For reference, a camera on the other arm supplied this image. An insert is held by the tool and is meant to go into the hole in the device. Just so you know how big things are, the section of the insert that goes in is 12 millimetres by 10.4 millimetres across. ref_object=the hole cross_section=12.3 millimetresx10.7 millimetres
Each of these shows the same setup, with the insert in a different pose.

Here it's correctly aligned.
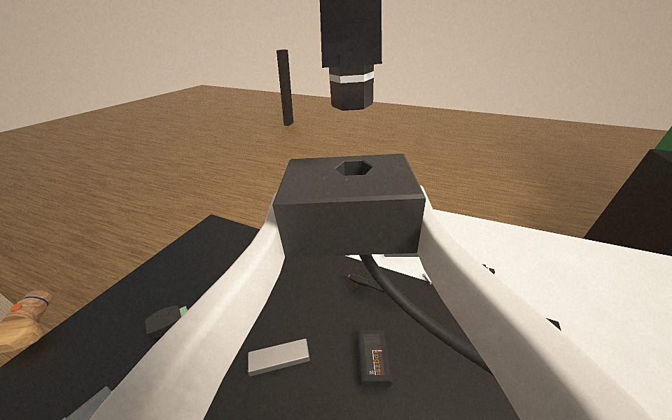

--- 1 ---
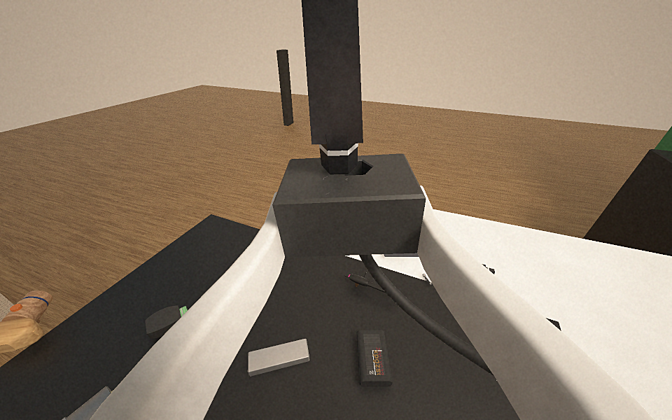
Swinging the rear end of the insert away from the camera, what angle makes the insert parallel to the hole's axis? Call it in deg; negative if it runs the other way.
7.3
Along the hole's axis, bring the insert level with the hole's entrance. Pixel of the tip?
(339, 167)

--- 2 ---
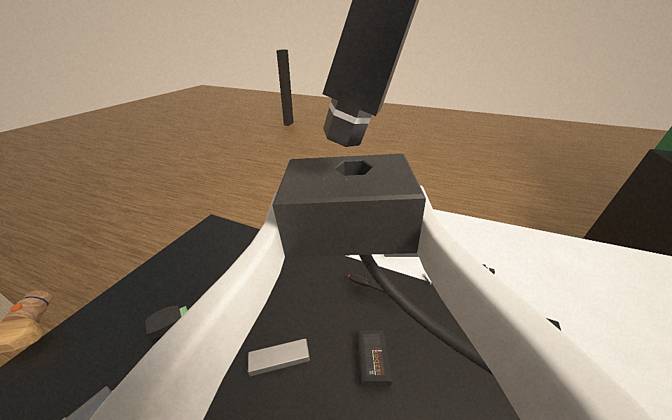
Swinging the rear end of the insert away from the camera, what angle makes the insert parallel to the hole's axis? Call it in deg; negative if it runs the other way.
2.0
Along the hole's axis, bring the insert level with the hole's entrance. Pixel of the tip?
(342, 173)

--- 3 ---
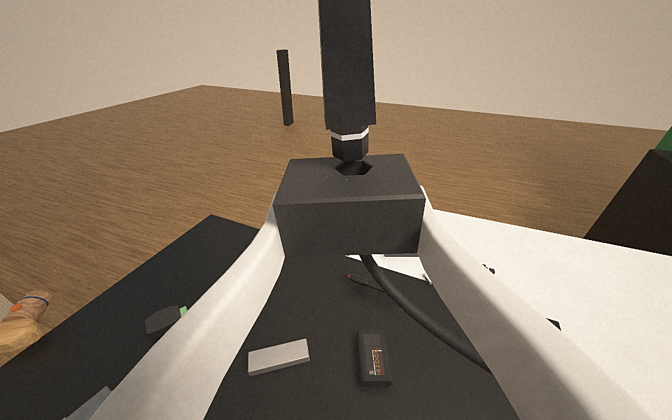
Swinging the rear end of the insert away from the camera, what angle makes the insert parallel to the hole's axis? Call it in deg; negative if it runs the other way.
-0.4
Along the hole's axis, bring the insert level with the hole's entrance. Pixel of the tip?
(351, 163)

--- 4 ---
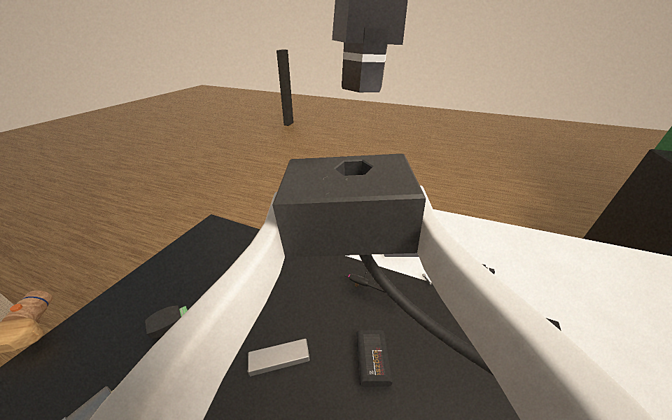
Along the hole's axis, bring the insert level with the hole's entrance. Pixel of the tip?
(362, 168)
